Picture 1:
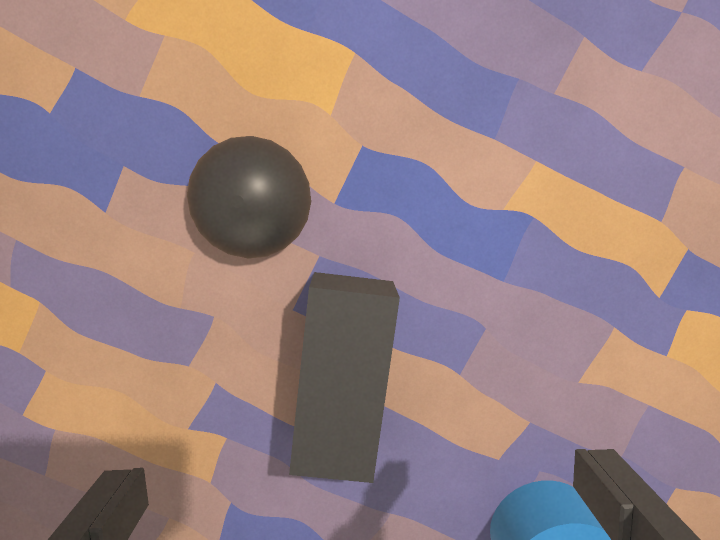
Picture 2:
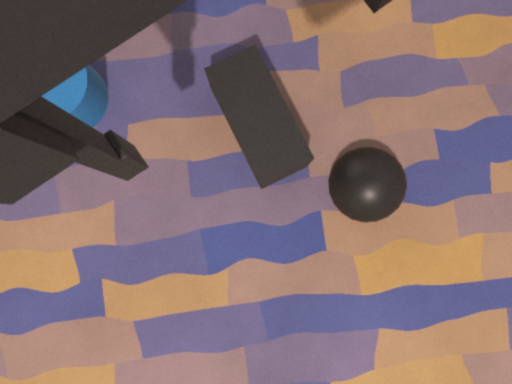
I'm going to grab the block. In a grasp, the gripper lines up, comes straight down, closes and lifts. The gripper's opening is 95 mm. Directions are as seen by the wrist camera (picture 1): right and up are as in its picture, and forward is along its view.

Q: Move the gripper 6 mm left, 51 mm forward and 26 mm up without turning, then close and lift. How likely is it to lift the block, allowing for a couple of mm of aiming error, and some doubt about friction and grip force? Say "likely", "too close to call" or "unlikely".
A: too close to call
